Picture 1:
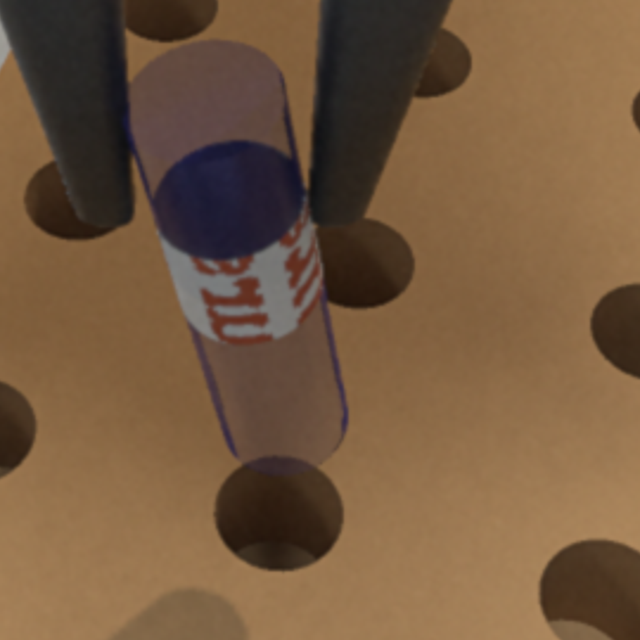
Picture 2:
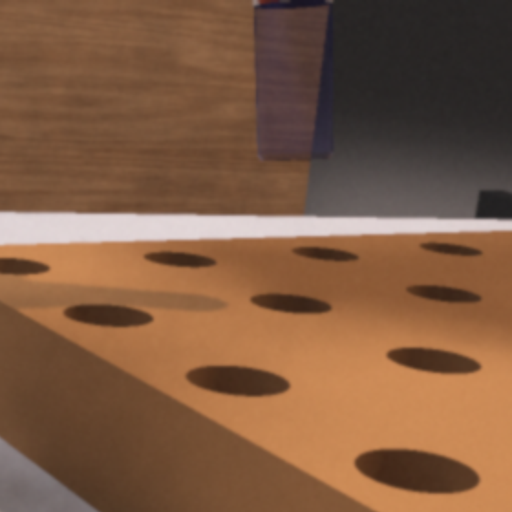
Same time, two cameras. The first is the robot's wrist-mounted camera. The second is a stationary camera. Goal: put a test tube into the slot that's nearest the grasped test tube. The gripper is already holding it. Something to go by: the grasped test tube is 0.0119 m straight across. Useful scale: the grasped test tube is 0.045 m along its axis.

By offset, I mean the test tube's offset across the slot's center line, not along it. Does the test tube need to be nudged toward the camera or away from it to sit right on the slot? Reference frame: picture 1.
Away from it

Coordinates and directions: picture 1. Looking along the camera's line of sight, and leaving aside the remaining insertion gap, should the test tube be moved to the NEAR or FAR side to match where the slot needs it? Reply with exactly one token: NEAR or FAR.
FAR

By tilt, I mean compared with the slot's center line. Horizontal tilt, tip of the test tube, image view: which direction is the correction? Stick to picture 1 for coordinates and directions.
Left
